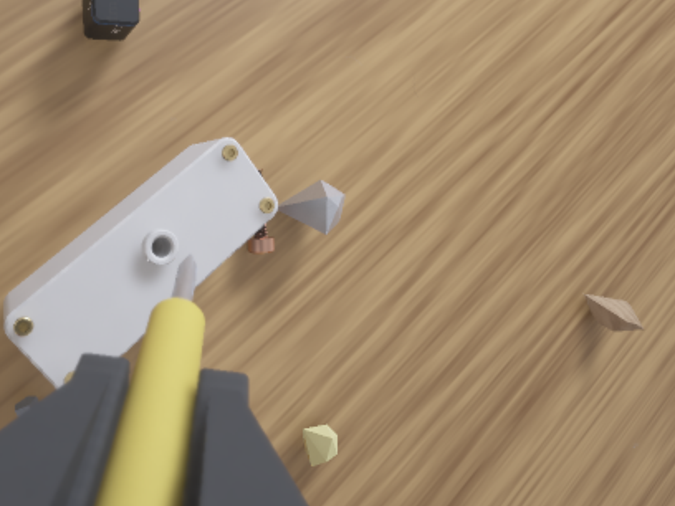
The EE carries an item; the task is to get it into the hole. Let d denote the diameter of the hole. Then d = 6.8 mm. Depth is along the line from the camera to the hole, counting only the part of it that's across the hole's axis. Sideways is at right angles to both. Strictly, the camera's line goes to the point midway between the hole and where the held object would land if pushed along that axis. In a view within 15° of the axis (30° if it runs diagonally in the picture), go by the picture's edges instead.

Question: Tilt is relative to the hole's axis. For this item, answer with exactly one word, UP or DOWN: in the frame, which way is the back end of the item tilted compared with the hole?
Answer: DOWN

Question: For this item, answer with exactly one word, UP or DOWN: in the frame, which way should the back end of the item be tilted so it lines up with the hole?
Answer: UP

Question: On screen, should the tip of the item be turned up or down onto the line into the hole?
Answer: down

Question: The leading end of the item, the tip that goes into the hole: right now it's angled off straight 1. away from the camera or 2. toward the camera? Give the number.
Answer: 1

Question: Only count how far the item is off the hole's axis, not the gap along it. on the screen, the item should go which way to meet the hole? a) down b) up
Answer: a

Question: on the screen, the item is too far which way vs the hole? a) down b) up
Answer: b
